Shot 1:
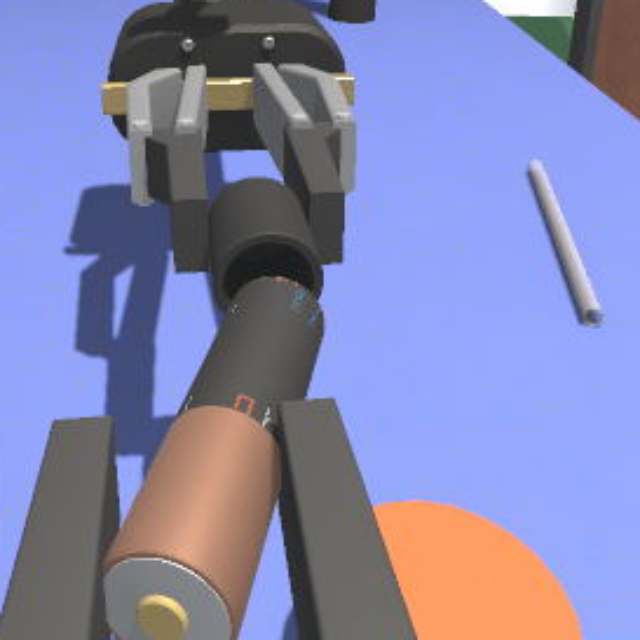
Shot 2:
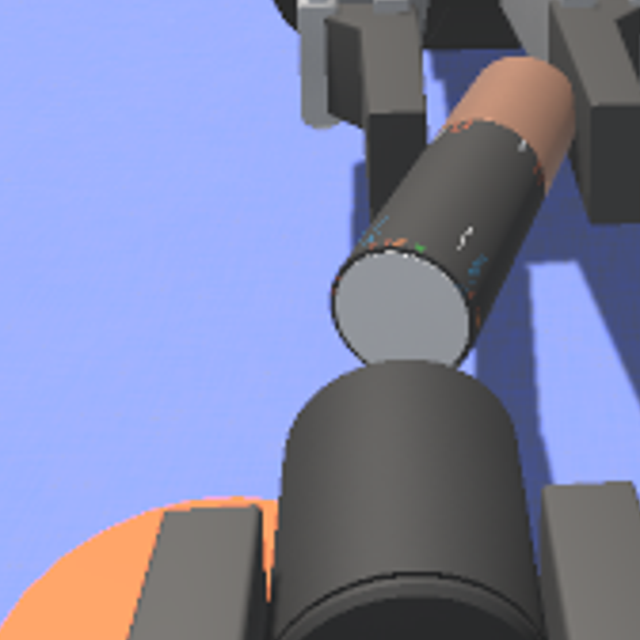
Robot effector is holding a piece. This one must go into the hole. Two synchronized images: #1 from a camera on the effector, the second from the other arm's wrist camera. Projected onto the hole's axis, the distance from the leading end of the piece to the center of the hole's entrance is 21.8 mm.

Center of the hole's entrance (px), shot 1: (268, 283)
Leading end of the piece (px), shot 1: (278, 317)
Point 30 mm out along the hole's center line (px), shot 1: (284, 359)
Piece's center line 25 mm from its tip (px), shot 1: (248, 393)
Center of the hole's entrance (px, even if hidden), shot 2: (401, 456)
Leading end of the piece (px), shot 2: (401, 315)
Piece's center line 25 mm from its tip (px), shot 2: (455, 225)
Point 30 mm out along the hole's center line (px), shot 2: (398, 311)
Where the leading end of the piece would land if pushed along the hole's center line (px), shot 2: (404, 423)
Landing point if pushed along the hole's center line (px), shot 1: (267, 266)

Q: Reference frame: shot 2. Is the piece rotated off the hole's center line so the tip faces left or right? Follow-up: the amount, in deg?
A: 20 degrees left

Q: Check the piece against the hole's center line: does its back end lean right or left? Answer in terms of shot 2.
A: Right

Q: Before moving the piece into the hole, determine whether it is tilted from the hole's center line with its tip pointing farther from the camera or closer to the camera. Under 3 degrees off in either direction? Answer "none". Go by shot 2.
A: none

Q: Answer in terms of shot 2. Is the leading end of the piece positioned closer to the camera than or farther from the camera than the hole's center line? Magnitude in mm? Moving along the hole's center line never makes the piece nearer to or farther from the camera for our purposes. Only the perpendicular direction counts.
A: 5 mm closer

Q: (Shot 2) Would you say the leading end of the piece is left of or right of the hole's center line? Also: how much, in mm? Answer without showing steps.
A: 0 mm
